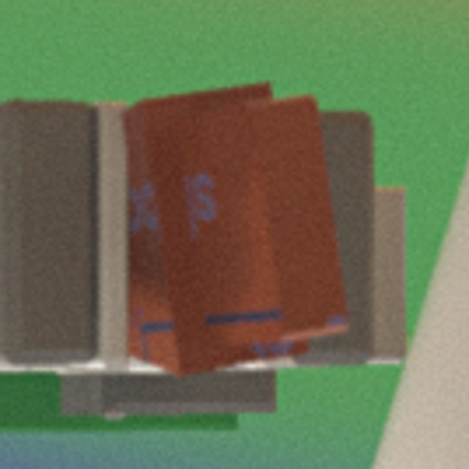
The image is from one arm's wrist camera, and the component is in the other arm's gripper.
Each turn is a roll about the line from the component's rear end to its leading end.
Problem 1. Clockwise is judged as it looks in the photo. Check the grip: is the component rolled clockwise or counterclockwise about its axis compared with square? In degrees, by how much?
9° counterclockwise
